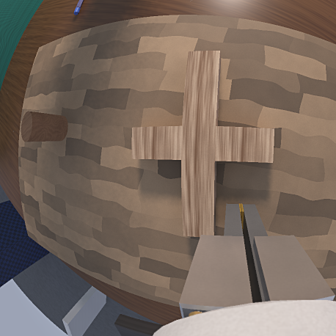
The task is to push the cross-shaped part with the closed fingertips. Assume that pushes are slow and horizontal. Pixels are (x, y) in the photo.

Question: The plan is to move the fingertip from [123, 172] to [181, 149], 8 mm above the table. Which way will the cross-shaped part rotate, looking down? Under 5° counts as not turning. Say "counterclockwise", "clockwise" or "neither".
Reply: clockwise
